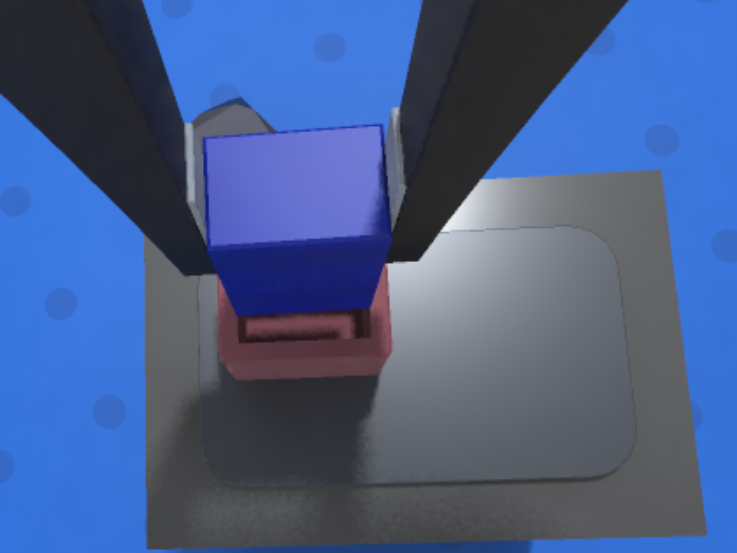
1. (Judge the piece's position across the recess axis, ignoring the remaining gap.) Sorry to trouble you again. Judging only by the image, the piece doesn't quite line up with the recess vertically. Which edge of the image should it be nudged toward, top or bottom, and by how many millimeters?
Bottom, 1.9 mm
